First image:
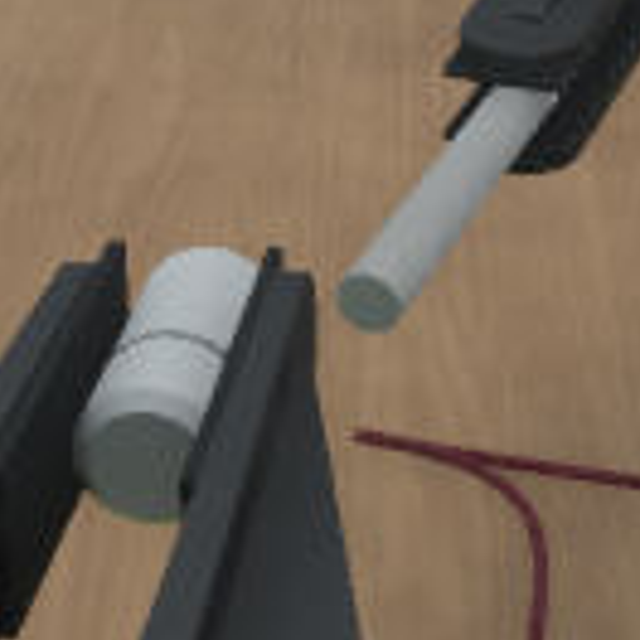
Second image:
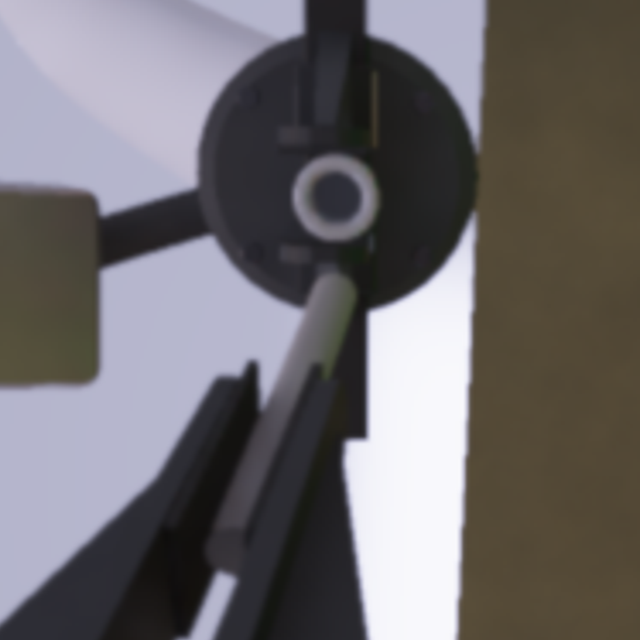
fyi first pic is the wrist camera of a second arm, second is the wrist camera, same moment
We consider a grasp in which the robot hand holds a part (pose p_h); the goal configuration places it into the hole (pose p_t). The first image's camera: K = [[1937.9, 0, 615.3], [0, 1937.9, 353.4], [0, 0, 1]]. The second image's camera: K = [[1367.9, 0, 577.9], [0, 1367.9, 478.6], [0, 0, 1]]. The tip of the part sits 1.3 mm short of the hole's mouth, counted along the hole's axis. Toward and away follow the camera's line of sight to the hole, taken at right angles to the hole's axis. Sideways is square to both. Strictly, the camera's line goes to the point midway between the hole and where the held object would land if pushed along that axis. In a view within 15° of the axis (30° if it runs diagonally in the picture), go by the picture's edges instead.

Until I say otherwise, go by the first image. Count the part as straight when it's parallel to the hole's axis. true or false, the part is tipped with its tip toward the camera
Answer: false
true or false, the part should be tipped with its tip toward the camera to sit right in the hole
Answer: true
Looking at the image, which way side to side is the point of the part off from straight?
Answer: Left
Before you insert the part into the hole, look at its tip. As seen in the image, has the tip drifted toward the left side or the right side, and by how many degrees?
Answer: The left side, 13 degrees
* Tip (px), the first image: (368, 303)
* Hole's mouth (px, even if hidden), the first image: (212, 307)
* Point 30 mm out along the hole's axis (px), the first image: (265, 179)
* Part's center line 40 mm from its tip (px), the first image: (515, 107)
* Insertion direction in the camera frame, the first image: [0.01, 0.45, -0.89]
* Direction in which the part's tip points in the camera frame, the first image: [-0.28, 0.53, -0.80]
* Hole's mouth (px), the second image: (336, 198)
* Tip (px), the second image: (335, 293)
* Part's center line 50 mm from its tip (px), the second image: (270, 464)
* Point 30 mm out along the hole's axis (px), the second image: (331, 207)
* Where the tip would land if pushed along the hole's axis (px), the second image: (335, 292)
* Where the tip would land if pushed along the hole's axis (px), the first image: (366, 310)
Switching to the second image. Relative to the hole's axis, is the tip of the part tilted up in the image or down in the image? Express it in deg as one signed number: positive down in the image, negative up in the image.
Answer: -16
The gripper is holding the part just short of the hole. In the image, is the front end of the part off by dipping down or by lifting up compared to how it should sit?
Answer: up
